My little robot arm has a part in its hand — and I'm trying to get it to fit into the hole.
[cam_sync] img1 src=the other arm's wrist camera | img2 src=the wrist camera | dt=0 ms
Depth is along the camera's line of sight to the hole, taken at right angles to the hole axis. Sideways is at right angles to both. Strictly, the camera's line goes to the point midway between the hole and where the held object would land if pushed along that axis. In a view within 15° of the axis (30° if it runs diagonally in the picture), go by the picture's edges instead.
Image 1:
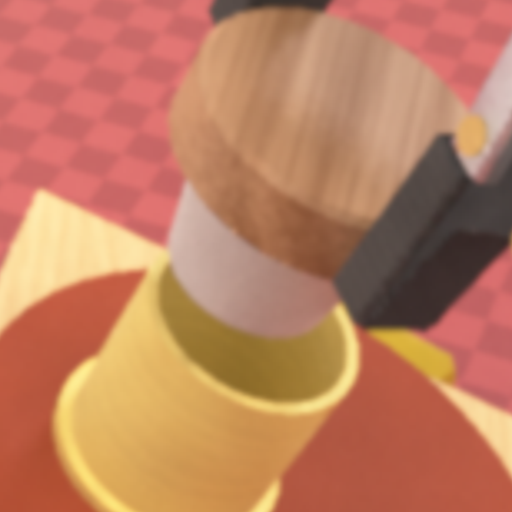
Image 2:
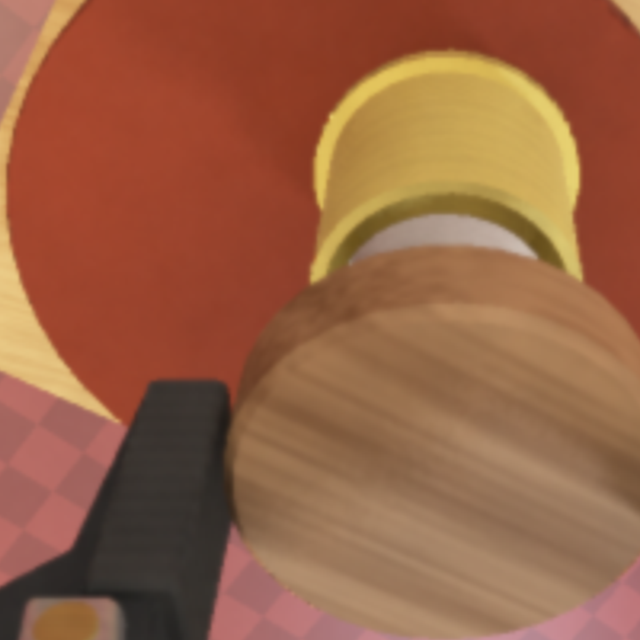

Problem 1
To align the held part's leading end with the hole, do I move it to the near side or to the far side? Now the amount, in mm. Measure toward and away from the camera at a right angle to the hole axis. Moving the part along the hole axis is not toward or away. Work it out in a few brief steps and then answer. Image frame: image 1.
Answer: Image 1: leading end at [248, 270], hole at [253, 320]
Image 2: leading end at [444, 310], hole at [446, 303]
Let g be the gap along the axis, d the offset away from image 1's camera, and s the offset to the right in image 1
s ≈ -4.5 mm
In image 1 it looks 5.3 mm out along the axis: 0.76 g + 0.65 d + 0.01 s = 5.3
In image 2 it looks -0.2 mm across the axis (right is positive): 0.72 d - 0.7 s = -0.2
Solving: g = 11.0 mm, d = -4.7 mm
So: Far side, 4.7 mm

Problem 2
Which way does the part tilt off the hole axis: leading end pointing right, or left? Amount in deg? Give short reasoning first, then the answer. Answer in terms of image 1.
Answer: Leading end at [248, 270]
30 mm back along its center line: [349, 111]
If it were straight, that would be at [351, 114]
The difference has a component of 3.6 px left
At about 8.01 px/mm, that's 3.6 / 8.01 = 0.4 mm
Its back end leans asin(0.4 / 30) = 1° that way, so its leading end points right
So: Right, 1°

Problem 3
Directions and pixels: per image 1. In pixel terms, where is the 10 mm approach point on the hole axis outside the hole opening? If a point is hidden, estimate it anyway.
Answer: [284, 275]

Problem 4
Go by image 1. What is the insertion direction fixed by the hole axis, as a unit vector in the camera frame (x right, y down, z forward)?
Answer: [-0.32, 0.60, 0.73]

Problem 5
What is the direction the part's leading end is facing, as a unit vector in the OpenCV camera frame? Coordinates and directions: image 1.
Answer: [-0.31, 0.61, 0.72]

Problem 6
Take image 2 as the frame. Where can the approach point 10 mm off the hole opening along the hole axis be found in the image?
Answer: [446, 352]

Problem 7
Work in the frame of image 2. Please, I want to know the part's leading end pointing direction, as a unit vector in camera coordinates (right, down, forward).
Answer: [-0.02, -0.61, 0.79]

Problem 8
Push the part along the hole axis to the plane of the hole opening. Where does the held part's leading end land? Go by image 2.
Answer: [444, 257]

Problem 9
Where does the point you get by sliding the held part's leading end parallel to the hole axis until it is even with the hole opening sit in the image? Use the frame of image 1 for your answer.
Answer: [215, 321]

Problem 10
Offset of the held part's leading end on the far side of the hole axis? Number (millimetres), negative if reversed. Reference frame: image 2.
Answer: -6.5

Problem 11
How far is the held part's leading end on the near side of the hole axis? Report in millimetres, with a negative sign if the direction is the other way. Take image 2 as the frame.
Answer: +6.5
